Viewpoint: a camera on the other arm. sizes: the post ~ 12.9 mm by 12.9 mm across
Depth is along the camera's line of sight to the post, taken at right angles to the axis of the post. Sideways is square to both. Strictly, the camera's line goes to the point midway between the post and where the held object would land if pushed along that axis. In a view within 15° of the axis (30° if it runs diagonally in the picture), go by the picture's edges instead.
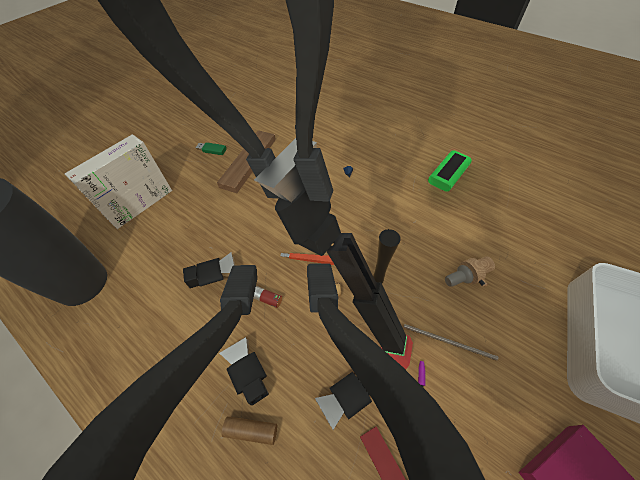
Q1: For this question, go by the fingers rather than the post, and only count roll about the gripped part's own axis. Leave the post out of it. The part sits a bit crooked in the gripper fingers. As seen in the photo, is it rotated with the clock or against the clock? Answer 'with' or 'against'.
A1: with
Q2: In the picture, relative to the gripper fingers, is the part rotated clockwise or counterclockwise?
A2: It's rotated clockwise.
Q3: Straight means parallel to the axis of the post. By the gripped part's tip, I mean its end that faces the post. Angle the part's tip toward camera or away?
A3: toward
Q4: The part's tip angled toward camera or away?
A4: away
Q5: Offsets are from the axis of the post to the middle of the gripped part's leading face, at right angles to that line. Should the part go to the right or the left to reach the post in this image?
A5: The right
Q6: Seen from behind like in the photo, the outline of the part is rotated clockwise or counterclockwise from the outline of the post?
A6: clockwise
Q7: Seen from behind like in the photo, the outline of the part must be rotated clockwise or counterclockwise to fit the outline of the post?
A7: counterclockwise
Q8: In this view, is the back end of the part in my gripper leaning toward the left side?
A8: No
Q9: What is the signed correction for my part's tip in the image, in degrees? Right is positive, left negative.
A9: 5°
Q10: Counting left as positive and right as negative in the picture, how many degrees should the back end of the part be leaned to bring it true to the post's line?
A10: 5°
